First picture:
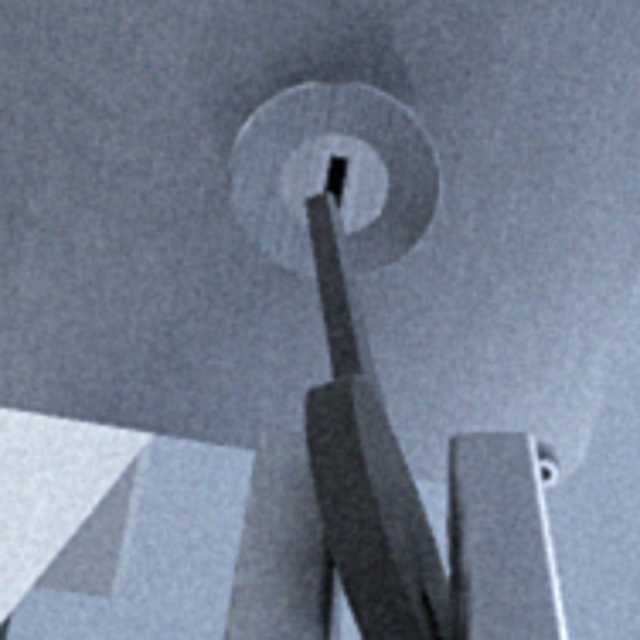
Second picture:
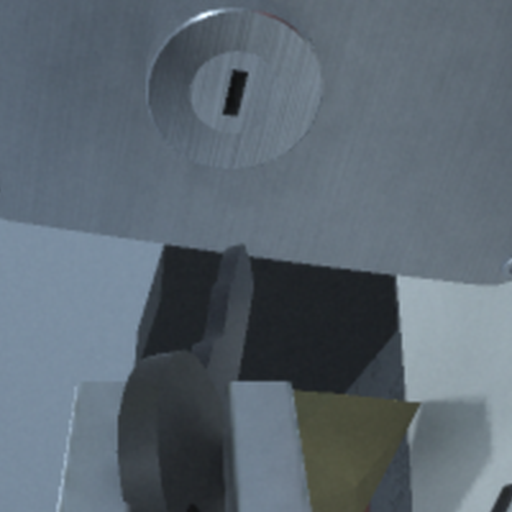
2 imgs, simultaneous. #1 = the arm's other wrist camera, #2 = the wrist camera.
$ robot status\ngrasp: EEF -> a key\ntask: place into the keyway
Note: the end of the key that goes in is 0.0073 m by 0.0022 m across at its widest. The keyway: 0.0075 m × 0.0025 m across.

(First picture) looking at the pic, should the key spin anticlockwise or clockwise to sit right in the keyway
clockwise
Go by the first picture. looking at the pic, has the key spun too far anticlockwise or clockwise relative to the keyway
anticlockwise
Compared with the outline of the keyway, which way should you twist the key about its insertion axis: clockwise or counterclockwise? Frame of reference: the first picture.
Twist it clockwise.
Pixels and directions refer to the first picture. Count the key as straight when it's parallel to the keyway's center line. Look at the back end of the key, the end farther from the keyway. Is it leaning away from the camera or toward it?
Away
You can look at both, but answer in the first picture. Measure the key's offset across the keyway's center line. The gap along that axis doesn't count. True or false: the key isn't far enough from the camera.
True
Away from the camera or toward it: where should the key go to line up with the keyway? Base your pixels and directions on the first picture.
Away from it
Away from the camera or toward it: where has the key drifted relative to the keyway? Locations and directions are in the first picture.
Toward it
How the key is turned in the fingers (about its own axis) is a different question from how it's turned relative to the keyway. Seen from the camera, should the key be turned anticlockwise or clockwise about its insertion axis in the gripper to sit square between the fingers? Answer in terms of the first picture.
Clockwise
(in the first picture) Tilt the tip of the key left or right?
Right
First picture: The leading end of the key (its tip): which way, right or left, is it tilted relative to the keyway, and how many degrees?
Left, 11°
